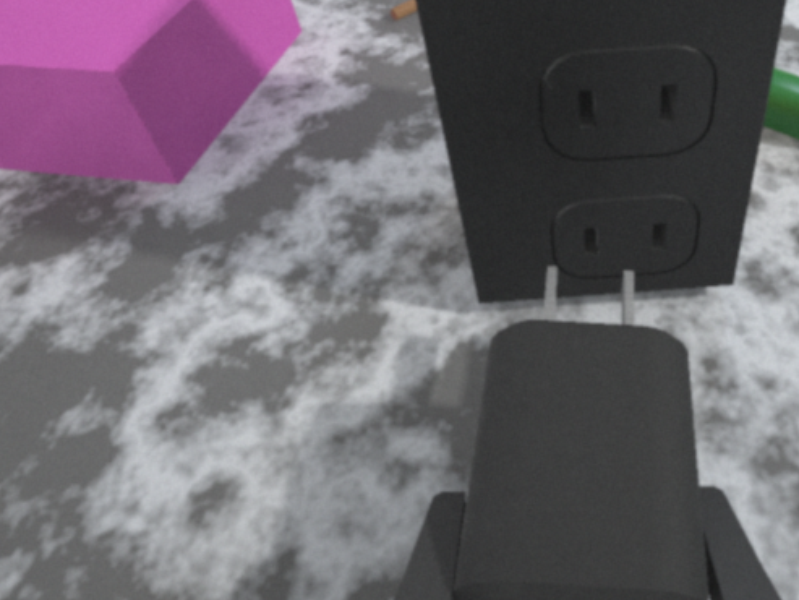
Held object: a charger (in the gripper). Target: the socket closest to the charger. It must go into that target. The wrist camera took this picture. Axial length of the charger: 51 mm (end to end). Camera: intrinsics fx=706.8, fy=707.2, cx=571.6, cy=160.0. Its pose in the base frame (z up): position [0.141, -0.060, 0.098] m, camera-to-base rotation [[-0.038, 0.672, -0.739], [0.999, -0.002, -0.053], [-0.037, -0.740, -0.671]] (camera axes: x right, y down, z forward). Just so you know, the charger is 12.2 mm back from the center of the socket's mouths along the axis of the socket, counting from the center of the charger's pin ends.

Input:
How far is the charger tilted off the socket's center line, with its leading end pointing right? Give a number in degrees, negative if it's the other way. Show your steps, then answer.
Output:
Leading end at [589, 278]
30 mm back along its center line: [583, 454]
If it were straight, that would be at [606, 451]
The difference has a component of 23.3 px left
At about 7.22 px/mm, that's 23.3 / 7.22 = 3.2 mm
Its back end leans asin(3.2 / 30) = 6° that way, so its leading end points right
Final answer: 6

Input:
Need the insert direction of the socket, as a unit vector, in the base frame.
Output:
[-1.00, -0.10, 0.00]

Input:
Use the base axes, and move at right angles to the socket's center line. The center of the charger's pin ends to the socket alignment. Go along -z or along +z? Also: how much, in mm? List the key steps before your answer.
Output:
Move right ≈ 7.2 mm, along [-0.10, 0.99, 0.08]
Move farther from the camera ≈ 5.0 mm, along [-0.01, 0.08, -1.00]
z: 7.2 × 0.08 + 5.0 × -1.0 = -4.4 mm
Final answer: -z, 4.4 mm

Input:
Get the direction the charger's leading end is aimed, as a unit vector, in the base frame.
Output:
[-1.00, 0.01, 0.03]

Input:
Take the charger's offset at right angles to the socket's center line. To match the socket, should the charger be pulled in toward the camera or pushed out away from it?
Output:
Pushed out

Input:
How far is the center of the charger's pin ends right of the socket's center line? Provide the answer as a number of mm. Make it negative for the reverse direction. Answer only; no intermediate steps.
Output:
-7.2

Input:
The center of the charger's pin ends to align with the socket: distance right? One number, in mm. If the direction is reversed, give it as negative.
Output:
7.2

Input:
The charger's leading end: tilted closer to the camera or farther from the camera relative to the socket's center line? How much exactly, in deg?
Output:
closer, 1 degree

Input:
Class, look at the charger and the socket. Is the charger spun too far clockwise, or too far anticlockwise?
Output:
clockwise

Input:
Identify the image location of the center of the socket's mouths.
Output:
[625, 239]

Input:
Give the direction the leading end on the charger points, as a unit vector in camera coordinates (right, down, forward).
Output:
[0.04, -0.69, 0.72]

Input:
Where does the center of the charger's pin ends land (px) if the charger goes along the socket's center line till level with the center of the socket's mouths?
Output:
[584, 225]

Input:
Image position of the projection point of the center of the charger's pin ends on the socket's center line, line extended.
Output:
[633, 291]
